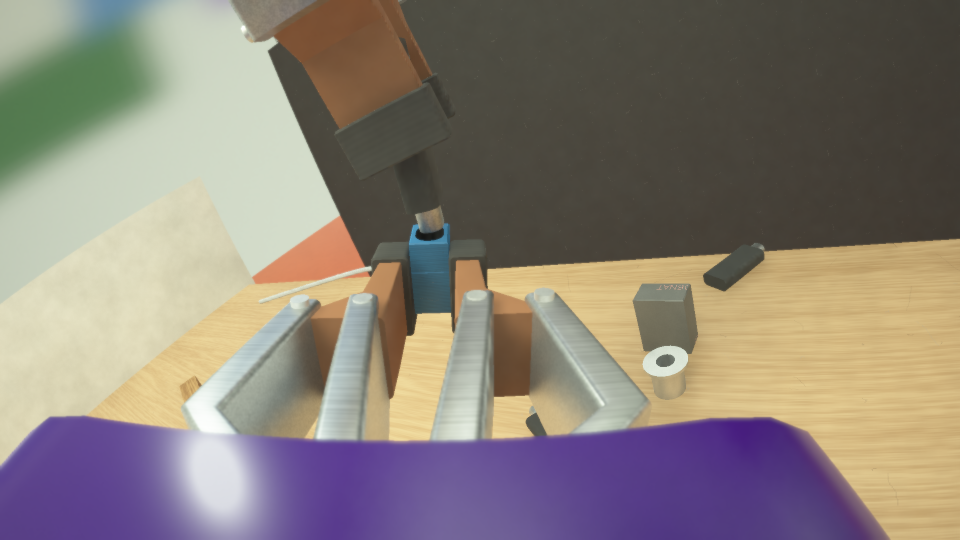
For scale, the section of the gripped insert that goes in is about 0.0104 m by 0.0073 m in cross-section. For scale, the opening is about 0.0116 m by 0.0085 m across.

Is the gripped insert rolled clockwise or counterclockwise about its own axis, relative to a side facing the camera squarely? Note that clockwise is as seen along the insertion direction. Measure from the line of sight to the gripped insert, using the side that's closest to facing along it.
Clockwise
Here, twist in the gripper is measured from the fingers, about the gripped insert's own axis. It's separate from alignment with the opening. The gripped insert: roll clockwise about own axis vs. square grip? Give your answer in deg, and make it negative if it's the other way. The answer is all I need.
0
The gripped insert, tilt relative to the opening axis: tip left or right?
Right
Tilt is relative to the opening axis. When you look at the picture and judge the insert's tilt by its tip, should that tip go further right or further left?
The tip should go further left.
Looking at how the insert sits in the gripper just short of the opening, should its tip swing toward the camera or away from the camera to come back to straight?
Its tip should swing 4° away from the camera.
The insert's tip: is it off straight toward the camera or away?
Toward, by 4°.
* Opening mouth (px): [429, 232]
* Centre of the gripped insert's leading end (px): [432, 226]
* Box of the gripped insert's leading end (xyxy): [420, 220, 444, 233]
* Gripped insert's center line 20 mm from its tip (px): [415, 163]
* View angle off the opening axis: 67 deg
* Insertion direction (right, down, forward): [0.02, 0.88, 0.47]
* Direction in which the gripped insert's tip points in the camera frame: [0.21, 0.88, 0.42]
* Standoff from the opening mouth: 1 mm
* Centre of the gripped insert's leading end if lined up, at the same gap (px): [429, 229]
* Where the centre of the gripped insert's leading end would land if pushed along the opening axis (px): [432, 230]
